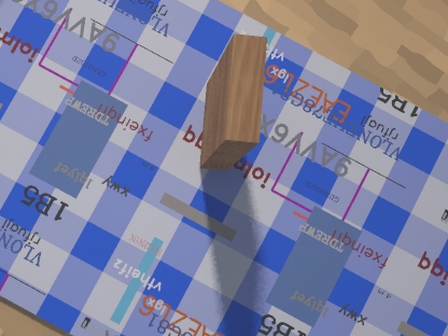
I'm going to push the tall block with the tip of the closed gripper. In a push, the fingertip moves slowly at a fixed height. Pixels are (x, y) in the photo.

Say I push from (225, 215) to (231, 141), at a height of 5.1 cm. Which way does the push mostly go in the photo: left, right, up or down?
up

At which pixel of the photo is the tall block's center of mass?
(229, 109)

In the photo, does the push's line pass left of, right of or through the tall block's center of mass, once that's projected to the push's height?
Through it

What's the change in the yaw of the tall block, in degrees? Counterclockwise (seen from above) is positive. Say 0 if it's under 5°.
0
